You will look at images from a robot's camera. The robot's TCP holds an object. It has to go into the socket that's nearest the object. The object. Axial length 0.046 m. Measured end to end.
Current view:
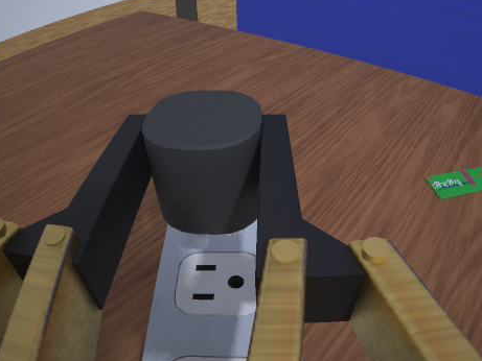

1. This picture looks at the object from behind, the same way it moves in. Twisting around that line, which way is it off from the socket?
Clockwise.
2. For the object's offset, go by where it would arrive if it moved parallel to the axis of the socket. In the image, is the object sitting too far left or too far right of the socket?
Right
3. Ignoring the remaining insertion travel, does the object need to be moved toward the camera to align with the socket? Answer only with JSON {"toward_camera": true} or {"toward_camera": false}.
{"toward_camera": true}
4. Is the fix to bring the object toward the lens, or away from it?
Toward the lens, 9.5 mm.
